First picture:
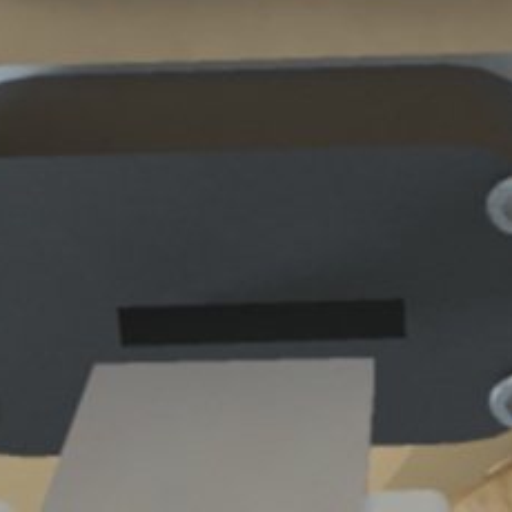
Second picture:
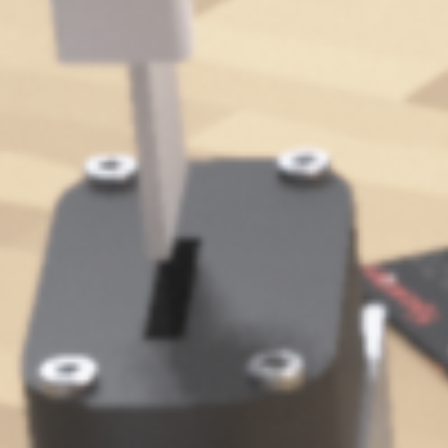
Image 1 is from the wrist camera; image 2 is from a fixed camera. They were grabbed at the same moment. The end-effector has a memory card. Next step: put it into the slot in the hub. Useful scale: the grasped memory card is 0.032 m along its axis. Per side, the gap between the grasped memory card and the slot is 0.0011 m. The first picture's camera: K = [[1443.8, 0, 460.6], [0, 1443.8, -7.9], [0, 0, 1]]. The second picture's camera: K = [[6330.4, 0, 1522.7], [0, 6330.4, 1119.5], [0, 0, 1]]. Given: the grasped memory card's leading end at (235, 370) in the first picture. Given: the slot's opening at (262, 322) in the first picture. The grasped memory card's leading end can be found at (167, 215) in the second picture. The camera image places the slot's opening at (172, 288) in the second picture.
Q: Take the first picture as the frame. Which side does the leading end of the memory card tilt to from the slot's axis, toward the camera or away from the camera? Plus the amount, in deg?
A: 0°
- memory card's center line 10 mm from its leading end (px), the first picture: (219, 443)
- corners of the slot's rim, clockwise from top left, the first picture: (116, 307), (404, 298), (405, 338), (121, 346)
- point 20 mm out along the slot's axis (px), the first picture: (234, 464)
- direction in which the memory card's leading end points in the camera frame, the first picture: [-0.02, -0.34, 0.94]
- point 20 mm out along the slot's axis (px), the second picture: (154, 105)
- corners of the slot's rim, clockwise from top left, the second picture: (161, 238), (202, 237), (184, 339), (142, 340)
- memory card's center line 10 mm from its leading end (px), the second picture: (158, 123)
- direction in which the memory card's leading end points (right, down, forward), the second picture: [-0.02, 0.86, 0.52]
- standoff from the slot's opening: 7.4 mm
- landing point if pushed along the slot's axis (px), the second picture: (174, 282)
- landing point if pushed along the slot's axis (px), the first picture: (245, 322)
